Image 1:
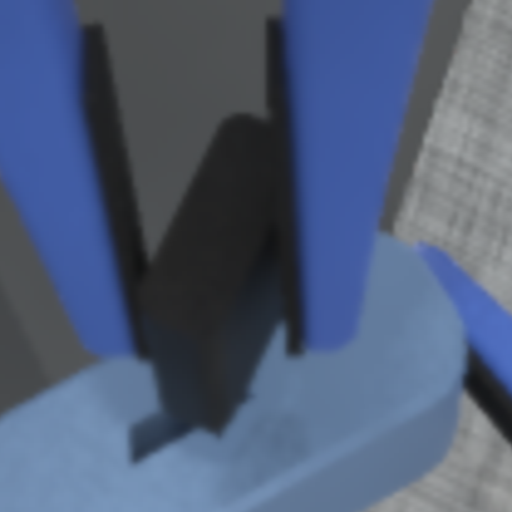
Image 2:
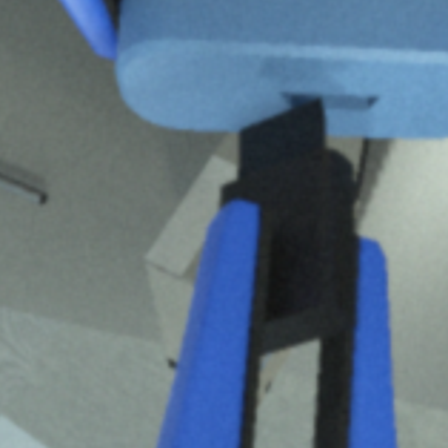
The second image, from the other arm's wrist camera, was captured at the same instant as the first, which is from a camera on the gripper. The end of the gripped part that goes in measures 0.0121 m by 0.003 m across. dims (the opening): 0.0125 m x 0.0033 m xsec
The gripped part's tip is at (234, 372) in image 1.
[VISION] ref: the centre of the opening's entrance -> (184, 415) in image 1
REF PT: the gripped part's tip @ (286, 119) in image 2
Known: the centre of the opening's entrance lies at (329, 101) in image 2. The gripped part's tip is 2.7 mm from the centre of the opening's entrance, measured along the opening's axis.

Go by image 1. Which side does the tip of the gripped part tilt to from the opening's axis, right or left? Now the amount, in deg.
left, 1°
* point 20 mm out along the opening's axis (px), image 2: (327, 250)
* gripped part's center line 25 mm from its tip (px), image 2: (284, 301)
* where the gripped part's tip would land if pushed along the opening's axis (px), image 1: (236, 386)

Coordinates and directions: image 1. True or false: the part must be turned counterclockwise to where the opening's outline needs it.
False

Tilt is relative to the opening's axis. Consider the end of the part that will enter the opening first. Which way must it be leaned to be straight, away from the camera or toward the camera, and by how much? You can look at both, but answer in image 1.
Toward the camera, 6°

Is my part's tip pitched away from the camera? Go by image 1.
Yes.

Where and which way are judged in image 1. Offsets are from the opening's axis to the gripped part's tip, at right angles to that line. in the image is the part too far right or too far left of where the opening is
too far right

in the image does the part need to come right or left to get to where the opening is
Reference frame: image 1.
left
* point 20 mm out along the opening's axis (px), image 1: (160, 303)

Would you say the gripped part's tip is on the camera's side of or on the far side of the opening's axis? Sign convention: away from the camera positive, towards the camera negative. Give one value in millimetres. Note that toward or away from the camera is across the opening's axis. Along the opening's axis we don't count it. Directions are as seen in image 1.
1.8

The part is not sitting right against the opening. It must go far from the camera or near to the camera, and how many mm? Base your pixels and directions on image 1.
Near to the camera, by 1.8 mm.
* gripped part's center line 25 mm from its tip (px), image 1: (222, 248)
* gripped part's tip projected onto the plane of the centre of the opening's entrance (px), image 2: (287, 100)
